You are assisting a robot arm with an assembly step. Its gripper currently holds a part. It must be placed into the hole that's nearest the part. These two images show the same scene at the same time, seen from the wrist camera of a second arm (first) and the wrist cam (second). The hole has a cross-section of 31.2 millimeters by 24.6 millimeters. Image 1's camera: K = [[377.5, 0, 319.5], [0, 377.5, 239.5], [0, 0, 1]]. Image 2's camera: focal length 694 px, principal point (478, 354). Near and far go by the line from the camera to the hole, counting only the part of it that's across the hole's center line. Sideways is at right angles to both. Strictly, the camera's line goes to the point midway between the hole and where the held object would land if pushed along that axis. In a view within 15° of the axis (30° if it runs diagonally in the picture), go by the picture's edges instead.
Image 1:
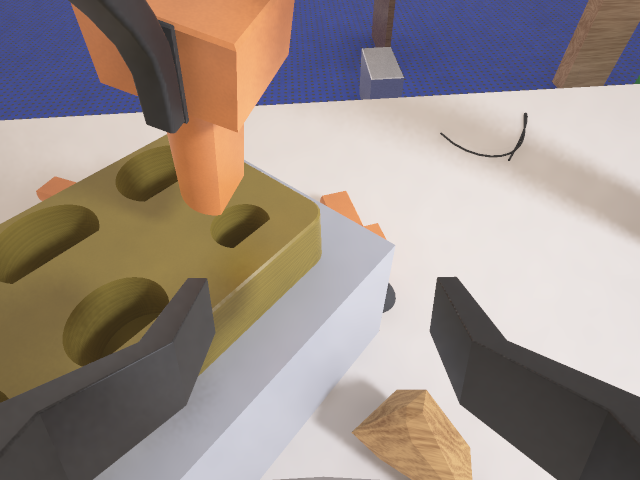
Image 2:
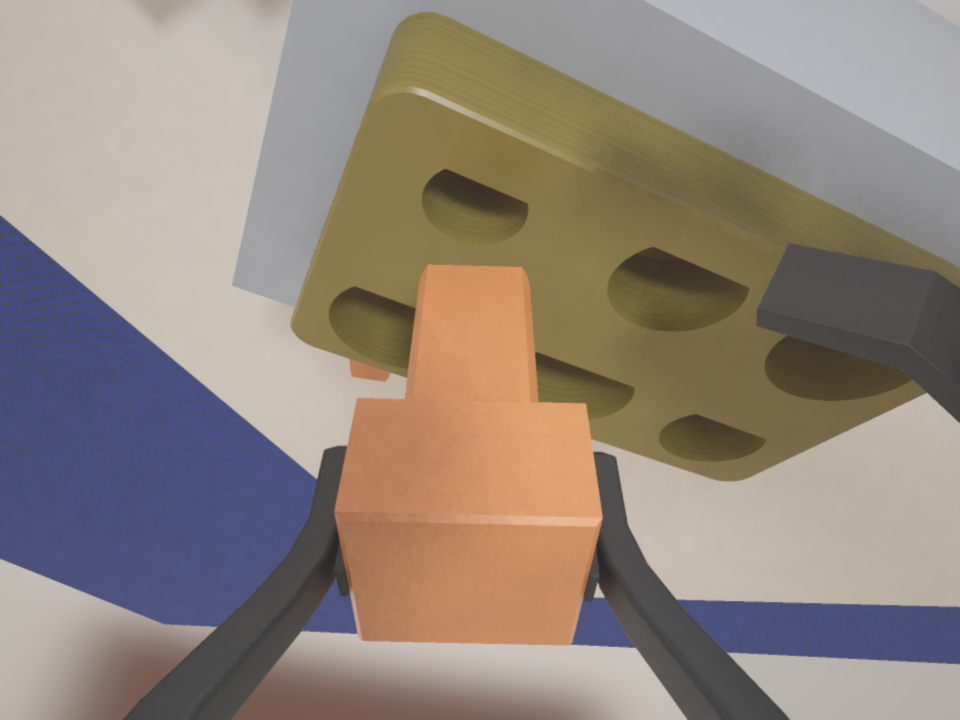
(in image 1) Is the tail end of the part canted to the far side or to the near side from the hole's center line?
near side

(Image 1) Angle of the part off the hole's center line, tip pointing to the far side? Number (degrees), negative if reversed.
13

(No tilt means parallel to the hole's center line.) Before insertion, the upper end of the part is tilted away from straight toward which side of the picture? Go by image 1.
Right

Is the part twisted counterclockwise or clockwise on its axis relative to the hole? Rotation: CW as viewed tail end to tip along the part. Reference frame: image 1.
counterclockwise

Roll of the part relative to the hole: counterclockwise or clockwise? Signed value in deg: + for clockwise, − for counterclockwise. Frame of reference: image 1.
-23
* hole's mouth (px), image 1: (240, 225)
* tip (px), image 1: (215, 187)
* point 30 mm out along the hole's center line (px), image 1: (228, 180)
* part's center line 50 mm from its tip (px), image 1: (206, 98)
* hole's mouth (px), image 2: (474, 206)
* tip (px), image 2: (474, 292)
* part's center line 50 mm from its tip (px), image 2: (470, 428)
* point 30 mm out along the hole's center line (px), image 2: (460, 286)
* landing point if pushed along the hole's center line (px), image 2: (485, 222)
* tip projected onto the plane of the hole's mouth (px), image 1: (227, 227)

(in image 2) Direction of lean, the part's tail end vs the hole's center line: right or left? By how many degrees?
right, 5 deg

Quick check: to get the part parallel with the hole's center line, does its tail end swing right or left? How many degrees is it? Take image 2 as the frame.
left, 5 deg
